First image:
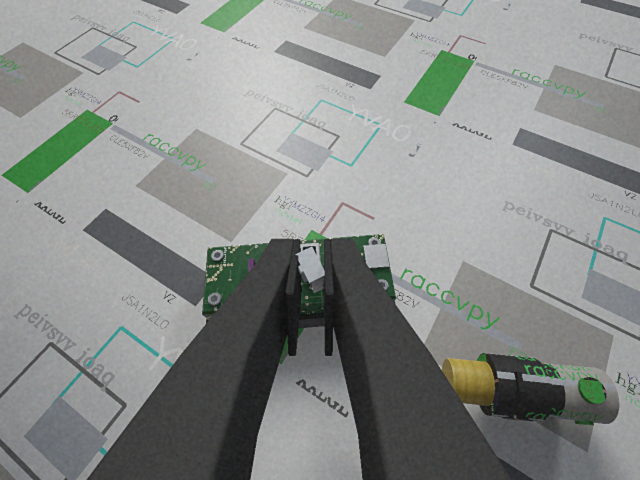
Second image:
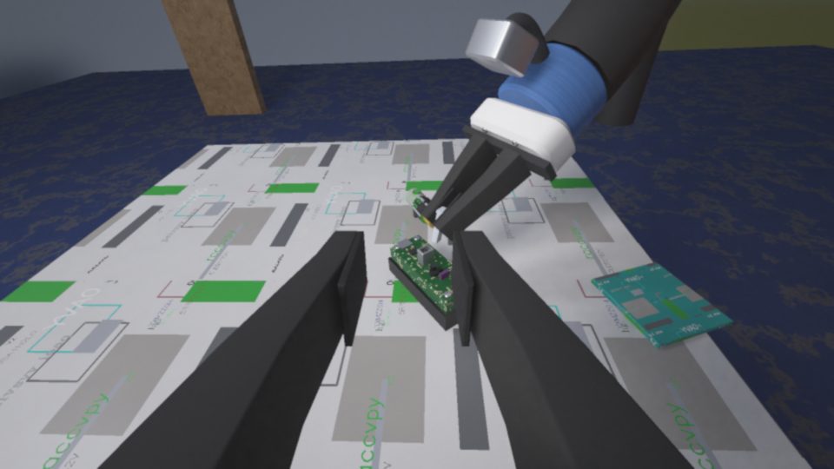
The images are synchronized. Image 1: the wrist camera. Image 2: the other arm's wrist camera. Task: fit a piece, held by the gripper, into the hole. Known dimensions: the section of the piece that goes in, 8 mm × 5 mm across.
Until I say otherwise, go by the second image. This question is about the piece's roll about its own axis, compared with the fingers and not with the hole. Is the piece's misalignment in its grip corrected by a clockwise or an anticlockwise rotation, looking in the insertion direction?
Clockwise

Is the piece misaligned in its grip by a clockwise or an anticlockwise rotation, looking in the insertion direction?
Anticlockwise

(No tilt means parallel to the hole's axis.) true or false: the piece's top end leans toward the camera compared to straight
false

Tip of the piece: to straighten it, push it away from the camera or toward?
Away

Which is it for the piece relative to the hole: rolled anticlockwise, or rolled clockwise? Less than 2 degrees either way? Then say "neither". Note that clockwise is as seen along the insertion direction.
anticlockwise

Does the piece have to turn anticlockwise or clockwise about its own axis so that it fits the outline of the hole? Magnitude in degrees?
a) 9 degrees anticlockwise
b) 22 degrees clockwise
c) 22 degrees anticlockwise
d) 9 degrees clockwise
b

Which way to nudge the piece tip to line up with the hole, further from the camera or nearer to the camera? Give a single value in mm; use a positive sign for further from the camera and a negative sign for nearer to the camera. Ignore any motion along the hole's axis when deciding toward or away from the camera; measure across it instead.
-8.0

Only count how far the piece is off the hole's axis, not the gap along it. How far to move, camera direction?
8.0 mm toward the camera.

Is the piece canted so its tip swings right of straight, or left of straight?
Left
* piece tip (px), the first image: x=315, y=280
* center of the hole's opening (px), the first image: x=309, y=255
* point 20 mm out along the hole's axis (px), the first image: x=307, y=230
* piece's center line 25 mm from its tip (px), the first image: x=311, y=267
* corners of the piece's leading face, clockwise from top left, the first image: x=304, y=274, x=316, y=268, x=325, y=287, x=314, y=293
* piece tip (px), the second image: x=436, y=240
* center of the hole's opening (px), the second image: x=425, y=249
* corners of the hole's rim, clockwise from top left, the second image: x=419, y=249, x=427, y=245, x=431, y=248, x=423, y=253
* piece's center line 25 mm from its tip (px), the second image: x=441, y=214
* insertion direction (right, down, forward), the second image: [0.04, 0.80, 0.60]
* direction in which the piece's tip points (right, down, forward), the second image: [-0.14, 0.84, 0.52]
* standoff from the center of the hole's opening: 2.1 mm
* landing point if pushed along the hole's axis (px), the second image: x=436, y=242
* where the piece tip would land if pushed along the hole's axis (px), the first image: x=315, y=282
